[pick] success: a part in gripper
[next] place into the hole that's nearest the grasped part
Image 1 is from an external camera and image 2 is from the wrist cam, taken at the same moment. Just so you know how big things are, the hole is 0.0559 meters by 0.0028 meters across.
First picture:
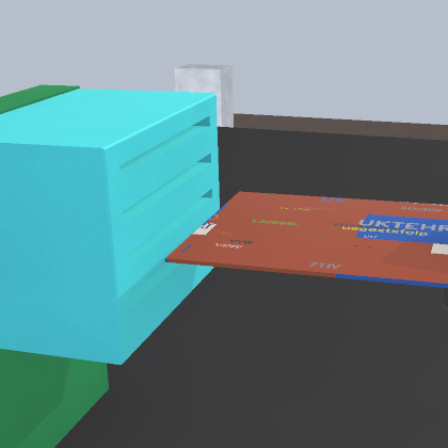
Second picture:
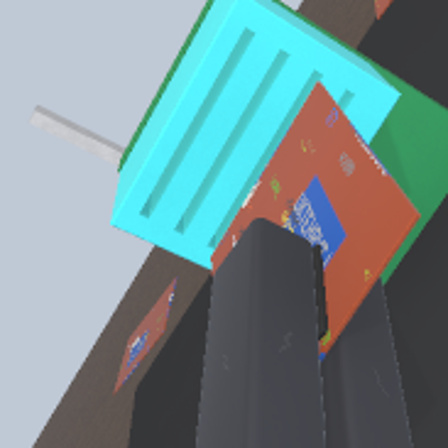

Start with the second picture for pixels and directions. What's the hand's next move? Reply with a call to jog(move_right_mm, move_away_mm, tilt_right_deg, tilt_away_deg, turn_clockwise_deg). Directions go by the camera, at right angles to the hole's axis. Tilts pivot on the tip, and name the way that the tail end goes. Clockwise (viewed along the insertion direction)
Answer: jog(0.5, 0.6, 0, 0, 0)
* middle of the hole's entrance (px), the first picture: (174, 223)
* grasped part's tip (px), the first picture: (205, 222)
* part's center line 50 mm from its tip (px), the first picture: (413, 238)
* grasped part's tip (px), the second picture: (263, 172)
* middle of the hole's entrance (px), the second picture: (263, 163)
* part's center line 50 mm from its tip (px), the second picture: (290, 257)
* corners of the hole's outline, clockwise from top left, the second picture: (314, 69), (323, 75), (216, 250), (207, 245)
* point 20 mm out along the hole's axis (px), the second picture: (271, 190)
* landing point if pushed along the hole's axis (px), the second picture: (260, 161)
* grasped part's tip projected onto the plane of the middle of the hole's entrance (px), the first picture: (174, 220)
